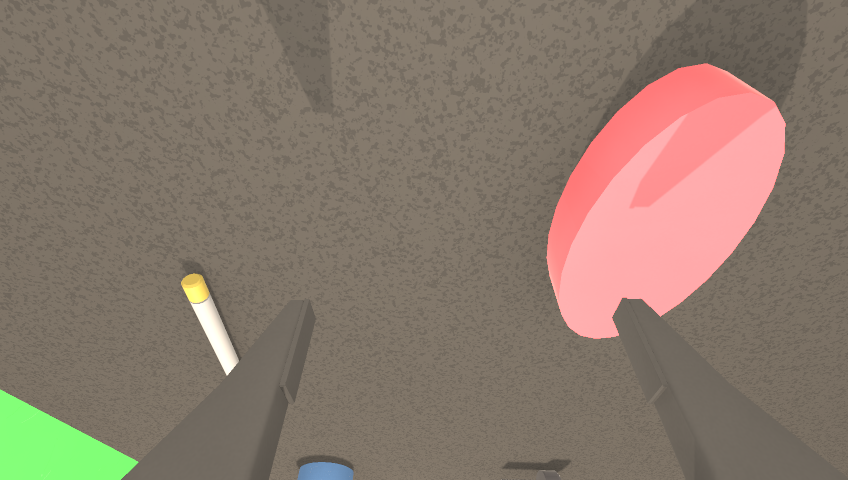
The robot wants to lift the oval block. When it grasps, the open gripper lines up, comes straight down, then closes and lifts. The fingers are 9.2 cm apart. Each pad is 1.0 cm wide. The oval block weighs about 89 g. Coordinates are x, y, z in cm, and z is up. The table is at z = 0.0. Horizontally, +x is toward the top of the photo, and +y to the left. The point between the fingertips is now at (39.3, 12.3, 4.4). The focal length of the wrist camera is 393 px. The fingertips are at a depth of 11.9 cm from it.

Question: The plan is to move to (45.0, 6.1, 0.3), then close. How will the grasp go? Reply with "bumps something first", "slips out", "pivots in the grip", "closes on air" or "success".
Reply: slips out
